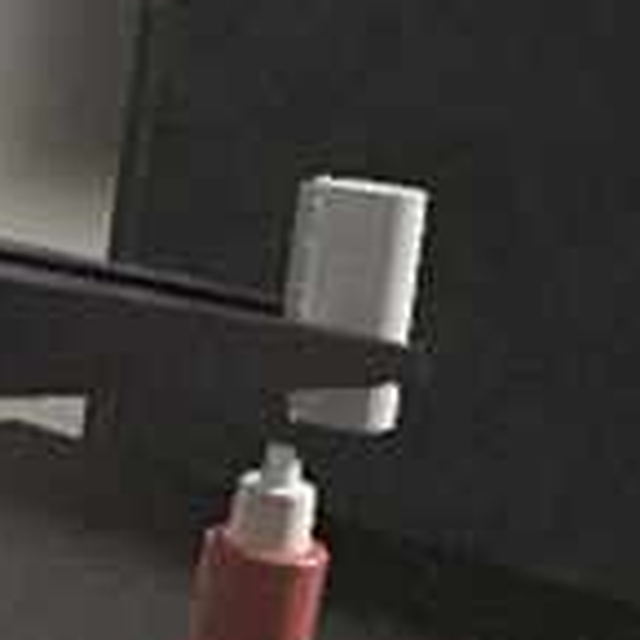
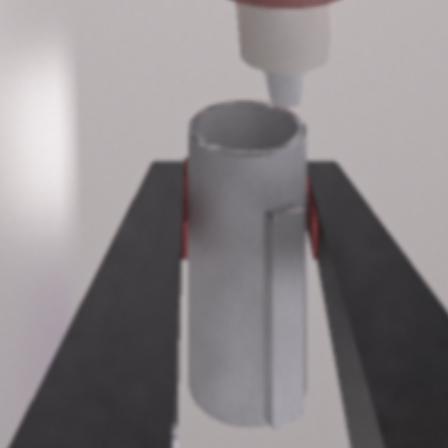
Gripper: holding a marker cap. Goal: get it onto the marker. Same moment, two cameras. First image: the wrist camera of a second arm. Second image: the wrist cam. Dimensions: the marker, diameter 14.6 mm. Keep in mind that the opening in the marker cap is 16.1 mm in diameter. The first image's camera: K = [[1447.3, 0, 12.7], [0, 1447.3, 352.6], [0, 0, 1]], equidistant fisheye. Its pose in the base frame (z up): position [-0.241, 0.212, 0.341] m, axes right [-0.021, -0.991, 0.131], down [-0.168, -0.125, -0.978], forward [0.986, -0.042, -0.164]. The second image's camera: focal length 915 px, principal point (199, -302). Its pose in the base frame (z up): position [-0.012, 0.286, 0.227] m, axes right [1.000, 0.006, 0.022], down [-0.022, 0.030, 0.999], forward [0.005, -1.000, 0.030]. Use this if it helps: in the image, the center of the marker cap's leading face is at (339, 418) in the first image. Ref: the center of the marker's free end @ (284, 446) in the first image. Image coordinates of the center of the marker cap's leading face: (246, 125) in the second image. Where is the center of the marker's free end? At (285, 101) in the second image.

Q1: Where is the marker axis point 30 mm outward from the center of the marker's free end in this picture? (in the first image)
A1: (311, 277)
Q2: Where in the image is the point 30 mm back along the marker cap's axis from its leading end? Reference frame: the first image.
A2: (363, 244)
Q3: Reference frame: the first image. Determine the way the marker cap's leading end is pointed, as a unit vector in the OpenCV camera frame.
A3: [-0.10, 0.98, 0.19]
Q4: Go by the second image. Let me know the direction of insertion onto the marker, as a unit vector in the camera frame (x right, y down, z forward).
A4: [-0.02, -1.00, -0.03]
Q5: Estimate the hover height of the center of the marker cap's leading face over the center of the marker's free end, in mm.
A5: 7 mm
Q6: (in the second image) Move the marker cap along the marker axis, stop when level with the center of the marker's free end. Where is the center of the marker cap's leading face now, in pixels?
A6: (246, 79)
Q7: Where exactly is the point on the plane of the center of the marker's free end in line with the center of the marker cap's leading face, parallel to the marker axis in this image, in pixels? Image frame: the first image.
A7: (331, 458)
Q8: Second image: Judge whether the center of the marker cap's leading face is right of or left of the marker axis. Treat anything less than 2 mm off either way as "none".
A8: left
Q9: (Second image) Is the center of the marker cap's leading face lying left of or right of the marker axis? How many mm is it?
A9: left, 6 mm
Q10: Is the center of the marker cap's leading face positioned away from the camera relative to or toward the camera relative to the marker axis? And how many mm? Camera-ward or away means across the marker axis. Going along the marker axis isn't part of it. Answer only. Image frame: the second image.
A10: away, 7 mm
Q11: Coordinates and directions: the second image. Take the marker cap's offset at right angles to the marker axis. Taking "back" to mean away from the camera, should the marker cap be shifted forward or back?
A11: forward
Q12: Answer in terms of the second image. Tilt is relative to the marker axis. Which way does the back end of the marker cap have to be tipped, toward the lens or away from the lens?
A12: Away from the lens
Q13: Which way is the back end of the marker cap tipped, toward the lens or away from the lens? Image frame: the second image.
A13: Toward the lens
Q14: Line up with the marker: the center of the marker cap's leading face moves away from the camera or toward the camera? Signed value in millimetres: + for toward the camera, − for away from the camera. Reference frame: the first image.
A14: -3
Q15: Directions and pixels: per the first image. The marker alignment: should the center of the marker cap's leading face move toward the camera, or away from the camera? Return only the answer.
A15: away
